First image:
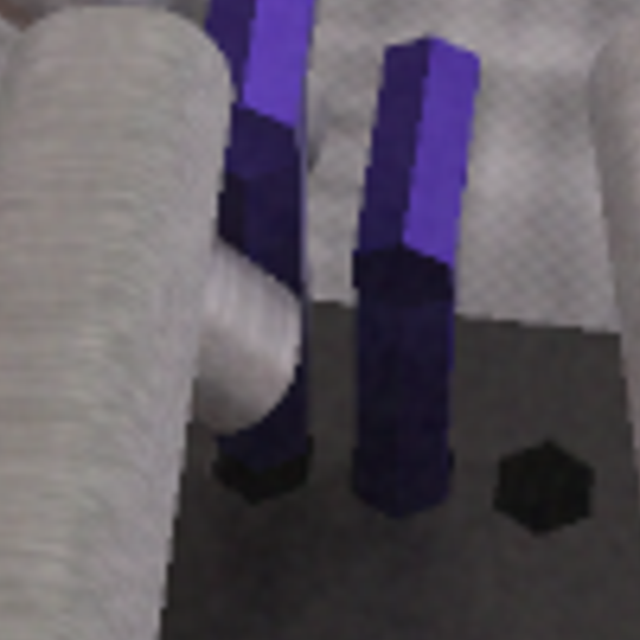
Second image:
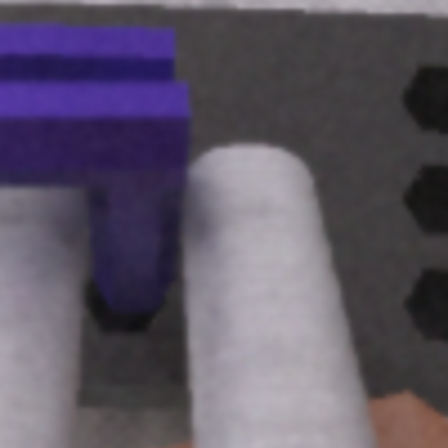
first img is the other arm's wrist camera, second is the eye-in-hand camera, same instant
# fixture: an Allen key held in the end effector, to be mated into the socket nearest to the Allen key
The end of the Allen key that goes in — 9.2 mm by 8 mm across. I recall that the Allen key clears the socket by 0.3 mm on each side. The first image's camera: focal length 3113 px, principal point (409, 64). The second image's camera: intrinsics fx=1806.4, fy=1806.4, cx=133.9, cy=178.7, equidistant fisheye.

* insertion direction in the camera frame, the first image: [-0.02, 0.63, 0.78]
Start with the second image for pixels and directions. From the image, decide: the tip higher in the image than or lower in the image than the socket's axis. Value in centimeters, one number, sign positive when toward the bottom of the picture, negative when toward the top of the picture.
-0.05
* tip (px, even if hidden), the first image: (263, 430)
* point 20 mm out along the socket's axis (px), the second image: (123, 248)
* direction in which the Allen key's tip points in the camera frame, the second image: [0.00, 0.31, 0.95]
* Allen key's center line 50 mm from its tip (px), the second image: (134, 127)
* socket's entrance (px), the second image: (124, 296)
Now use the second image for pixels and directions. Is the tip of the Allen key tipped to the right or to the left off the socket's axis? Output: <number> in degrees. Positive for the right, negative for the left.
0.0
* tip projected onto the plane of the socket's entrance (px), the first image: (265, 466)
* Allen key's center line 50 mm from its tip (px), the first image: (249, 78)
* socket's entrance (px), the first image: (261, 455)
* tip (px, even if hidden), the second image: (134, 278)
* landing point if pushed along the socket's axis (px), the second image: (134, 292)
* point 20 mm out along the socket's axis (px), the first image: (256, 332)
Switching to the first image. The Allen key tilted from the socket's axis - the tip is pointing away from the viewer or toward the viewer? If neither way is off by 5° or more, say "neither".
neither
